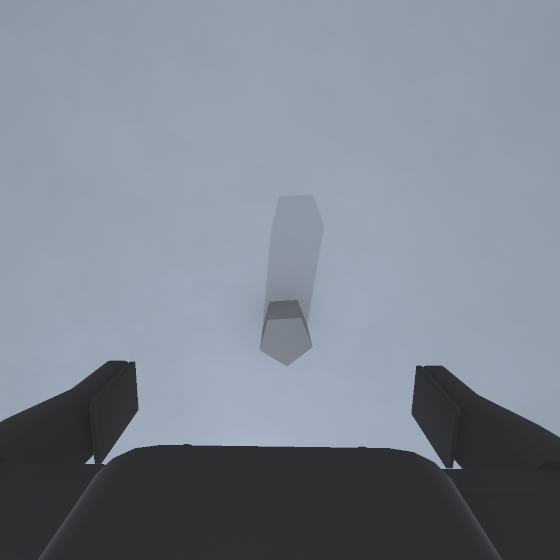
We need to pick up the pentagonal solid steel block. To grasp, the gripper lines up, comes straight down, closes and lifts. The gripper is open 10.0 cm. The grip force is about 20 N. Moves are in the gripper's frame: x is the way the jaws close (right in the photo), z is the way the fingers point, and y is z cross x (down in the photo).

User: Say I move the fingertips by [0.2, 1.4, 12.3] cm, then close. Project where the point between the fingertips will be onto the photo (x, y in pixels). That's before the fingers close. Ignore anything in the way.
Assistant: [280, 318]

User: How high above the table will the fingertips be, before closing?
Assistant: 1.7 cm

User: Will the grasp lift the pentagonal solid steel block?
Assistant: Yes.

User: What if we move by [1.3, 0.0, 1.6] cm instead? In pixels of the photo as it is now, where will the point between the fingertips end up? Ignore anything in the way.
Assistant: [307, 368]

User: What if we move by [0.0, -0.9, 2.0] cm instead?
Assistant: [276, 342]
